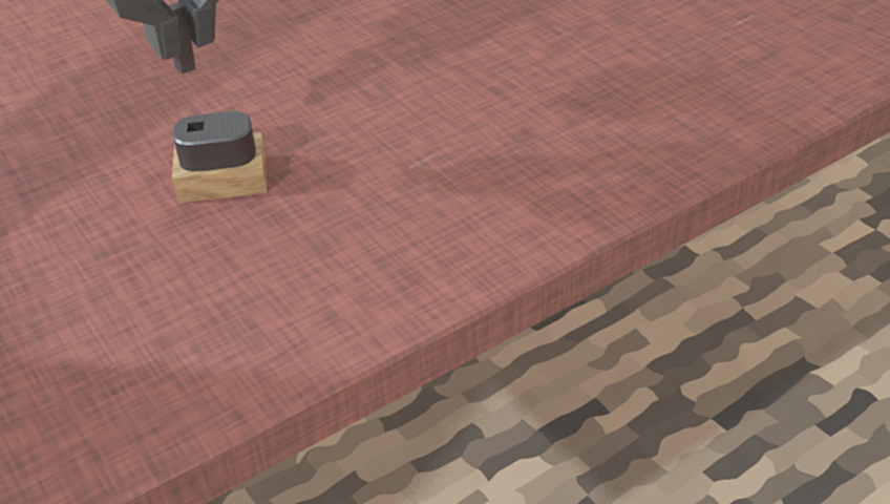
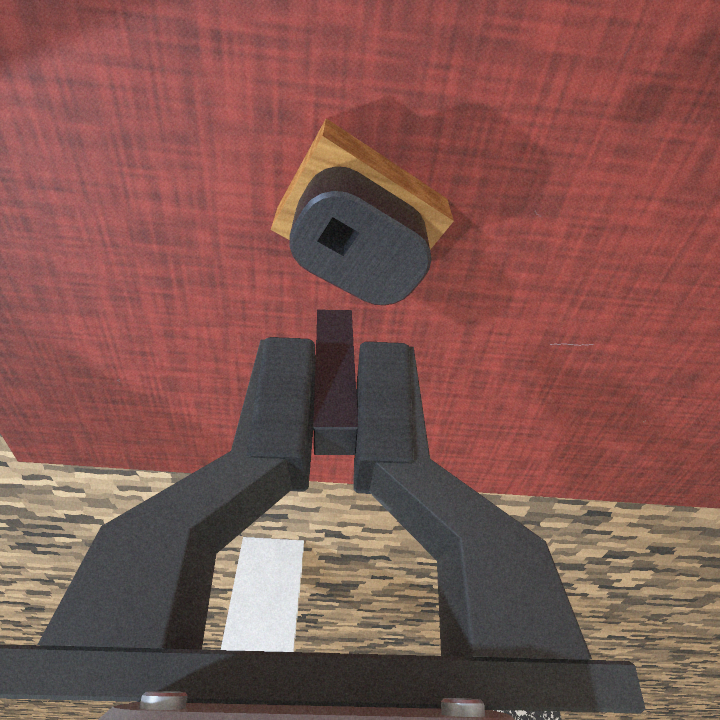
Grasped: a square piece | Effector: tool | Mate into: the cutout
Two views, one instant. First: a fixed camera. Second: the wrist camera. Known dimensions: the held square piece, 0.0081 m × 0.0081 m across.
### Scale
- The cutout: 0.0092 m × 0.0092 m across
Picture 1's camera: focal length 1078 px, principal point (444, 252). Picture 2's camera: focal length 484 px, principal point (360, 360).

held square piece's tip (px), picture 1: (185, 69)
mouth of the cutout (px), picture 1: (195, 126)
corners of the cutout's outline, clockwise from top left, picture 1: (187, 123), (204, 121), (203, 130), (186, 132)
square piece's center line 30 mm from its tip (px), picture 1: (177, 17)
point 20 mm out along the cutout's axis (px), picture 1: (188, 95)
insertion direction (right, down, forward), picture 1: [0.04, 0.76, 0.65]
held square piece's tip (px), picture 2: (334, 322)
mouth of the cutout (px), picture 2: (338, 237)
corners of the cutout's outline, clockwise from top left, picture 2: (332, 216), (359, 232), (343, 256), (316, 241)
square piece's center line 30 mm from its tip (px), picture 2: (335, 417)
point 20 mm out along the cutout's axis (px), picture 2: (335, 273)
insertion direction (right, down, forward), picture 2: [0.01, -0.67, 0.74]
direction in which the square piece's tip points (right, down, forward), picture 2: [-0.05, -0.67, 0.74]
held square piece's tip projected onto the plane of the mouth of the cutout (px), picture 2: (340, 245)
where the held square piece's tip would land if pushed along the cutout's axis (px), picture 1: (198, 128)

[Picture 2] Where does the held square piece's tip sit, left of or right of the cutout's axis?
right

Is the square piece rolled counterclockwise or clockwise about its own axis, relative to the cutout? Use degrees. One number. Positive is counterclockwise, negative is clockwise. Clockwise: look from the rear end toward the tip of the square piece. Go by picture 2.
29

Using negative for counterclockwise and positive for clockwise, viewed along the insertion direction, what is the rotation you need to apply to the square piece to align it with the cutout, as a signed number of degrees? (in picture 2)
+29°

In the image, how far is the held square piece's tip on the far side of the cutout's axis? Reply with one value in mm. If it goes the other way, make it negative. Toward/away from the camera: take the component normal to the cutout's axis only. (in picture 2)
2.5

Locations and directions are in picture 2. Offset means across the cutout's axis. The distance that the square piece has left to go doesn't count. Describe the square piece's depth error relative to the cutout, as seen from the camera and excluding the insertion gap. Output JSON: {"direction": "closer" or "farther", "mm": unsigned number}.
{"direction": "farther", "mm": 2.5}

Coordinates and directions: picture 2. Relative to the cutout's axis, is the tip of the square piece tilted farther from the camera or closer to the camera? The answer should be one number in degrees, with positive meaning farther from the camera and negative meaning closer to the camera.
1

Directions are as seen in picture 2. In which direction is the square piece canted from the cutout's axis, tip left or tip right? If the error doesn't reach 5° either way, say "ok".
ok

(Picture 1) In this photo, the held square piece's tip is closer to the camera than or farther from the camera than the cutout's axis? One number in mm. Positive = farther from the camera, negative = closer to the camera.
-2.2

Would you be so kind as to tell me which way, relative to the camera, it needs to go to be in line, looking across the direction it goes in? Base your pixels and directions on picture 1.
Away from the camera

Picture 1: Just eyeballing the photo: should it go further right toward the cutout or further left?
It should go further left.
